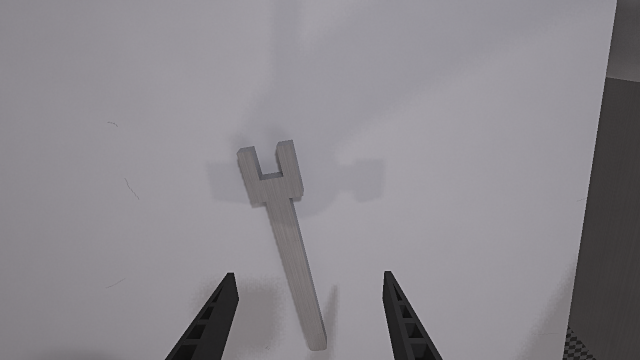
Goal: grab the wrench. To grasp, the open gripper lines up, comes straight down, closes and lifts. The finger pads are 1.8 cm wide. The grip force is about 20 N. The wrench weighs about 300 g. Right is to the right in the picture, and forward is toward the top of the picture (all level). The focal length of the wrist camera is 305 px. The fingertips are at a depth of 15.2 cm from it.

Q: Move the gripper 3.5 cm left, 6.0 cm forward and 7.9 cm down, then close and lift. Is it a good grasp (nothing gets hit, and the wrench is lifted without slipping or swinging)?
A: No.
